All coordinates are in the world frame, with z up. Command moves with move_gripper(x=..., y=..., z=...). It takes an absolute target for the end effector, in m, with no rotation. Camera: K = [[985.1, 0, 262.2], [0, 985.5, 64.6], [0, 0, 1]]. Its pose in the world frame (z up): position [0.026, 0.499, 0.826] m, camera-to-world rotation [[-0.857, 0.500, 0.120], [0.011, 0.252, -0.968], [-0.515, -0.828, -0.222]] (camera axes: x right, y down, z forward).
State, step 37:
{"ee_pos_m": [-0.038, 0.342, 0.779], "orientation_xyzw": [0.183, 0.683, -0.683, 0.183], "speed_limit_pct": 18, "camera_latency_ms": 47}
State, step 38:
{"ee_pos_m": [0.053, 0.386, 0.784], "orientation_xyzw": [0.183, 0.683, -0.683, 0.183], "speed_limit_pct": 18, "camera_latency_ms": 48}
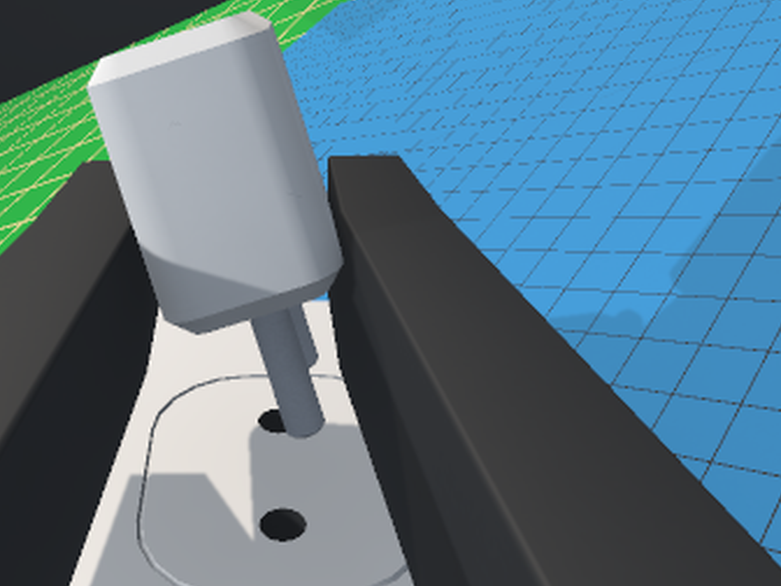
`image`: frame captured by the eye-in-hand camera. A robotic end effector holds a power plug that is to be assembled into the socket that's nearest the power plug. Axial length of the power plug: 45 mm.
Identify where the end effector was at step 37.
[-0.038, 0.342, 0.779]
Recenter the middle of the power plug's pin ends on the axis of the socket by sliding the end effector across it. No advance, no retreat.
move_gripper(x=0.056, y=0.387, z=0.786)
